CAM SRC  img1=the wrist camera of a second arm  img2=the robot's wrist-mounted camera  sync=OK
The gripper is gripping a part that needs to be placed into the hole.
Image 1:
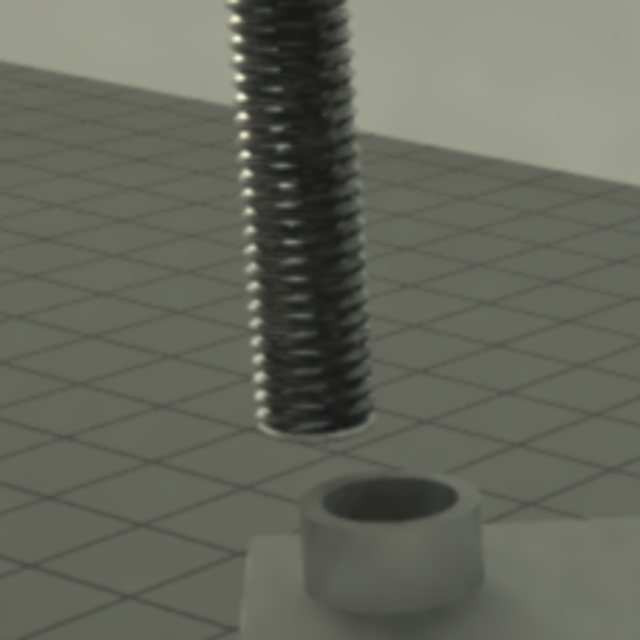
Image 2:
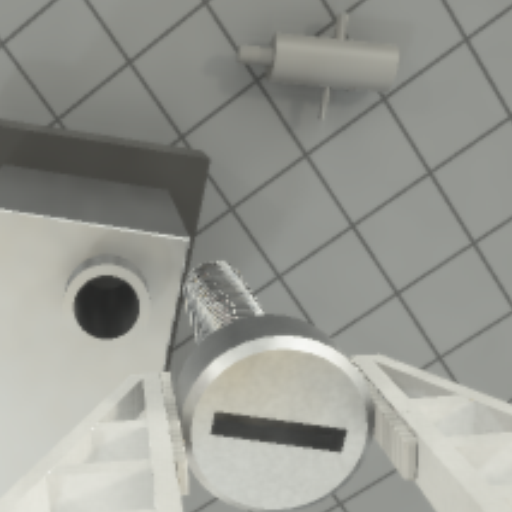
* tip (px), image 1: [317, 426]
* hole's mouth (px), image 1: [390, 499]
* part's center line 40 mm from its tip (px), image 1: [291, 42]
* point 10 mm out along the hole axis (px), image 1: [385, 402]
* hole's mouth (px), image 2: [106, 307]
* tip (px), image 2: [213, 290]
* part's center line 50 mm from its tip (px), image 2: [256, 384]
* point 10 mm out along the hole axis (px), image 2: [106, 322]
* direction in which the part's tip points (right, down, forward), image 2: [0.04, -0.33, 0.94]
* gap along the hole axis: 1 mm
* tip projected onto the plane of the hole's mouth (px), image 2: [212, 288]
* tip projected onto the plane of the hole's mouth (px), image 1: [318, 437]
